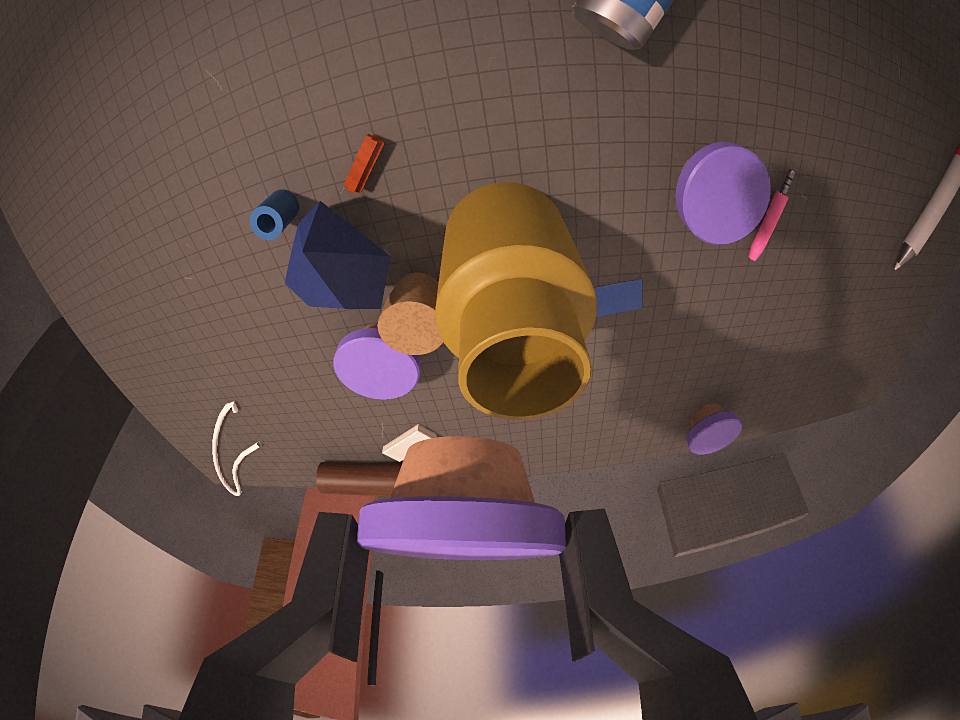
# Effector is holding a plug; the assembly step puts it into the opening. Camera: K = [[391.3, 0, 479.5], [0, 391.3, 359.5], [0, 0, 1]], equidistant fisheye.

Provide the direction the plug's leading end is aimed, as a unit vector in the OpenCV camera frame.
[0.01, -0.85, 0.53]
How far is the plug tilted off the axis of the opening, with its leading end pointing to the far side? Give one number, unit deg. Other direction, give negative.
-13
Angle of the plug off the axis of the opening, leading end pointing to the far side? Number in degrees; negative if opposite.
-13
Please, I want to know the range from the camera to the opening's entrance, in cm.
11.0 cm
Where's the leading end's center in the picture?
[463, 456]
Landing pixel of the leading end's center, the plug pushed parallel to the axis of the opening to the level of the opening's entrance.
[464, 380]
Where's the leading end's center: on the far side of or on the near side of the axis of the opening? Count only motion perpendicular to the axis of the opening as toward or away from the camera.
Near side
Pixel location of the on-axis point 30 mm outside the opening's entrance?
[537, 474]
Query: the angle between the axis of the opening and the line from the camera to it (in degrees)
48°
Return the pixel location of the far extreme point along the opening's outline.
[524, 416]
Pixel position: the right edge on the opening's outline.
[583, 376]
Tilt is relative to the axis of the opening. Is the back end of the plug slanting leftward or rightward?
It slants leftward.
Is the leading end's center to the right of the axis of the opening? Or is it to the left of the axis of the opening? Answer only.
Left
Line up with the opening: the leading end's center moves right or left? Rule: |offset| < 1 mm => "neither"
Right
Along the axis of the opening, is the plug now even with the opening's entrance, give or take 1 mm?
No
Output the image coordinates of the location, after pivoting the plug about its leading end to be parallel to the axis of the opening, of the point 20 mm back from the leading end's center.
[463, 534]
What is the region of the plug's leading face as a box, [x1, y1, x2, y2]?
[407, 436, 520, 471]
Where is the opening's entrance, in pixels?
[525, 380]
